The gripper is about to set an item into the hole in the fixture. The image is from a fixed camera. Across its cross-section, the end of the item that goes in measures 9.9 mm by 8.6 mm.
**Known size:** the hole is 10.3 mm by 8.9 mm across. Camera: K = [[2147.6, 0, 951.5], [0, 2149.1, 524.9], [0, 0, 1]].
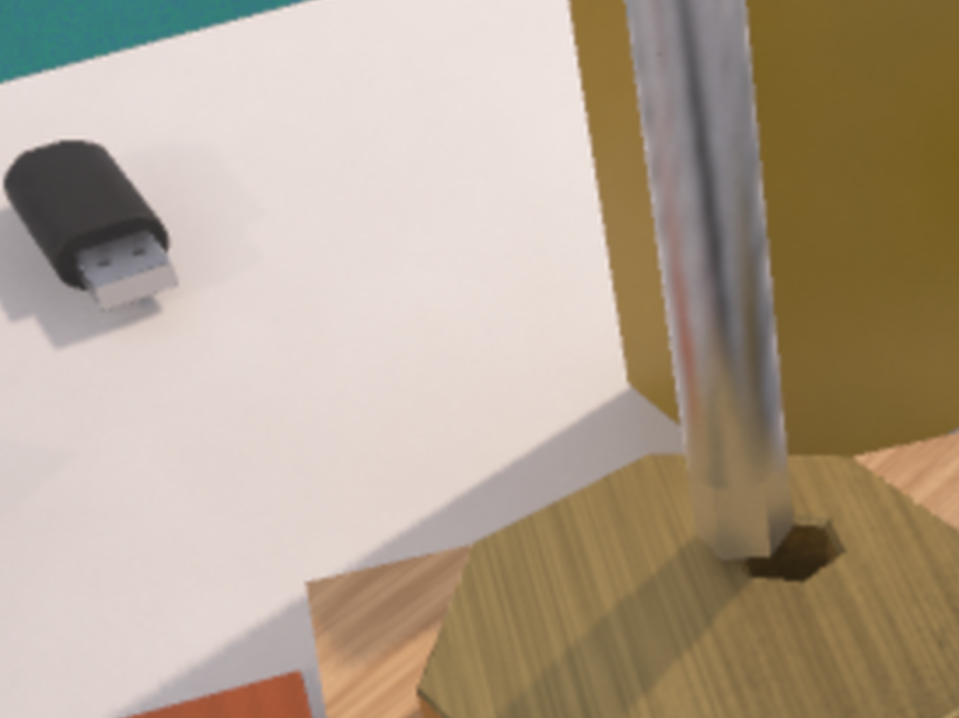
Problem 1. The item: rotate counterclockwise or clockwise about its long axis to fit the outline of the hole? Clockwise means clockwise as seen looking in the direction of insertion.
clockwise
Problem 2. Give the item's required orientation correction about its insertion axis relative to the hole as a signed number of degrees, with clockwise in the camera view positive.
17°
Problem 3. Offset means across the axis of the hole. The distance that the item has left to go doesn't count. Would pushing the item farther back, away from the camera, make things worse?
Yes
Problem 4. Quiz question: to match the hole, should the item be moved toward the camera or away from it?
Toward it
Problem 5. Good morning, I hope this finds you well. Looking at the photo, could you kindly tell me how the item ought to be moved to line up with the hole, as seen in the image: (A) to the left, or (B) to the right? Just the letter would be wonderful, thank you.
B
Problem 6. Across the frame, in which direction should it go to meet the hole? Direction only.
right
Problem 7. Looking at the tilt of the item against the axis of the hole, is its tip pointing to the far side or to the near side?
far side
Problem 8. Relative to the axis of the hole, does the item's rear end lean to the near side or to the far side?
near side
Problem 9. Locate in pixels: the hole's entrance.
(788, 546)
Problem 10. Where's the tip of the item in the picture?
(744, 534)
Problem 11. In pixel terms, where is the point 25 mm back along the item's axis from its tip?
(722, 332)
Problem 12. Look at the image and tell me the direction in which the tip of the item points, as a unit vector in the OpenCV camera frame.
[0.02, 0.75, 0.66]
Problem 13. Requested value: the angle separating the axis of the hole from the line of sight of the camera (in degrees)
51
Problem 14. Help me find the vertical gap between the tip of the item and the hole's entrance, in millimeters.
0.3
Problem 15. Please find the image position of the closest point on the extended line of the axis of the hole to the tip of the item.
(787, 544)
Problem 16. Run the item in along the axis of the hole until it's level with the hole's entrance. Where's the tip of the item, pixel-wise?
(745, 536)
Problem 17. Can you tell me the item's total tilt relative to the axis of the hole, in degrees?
2
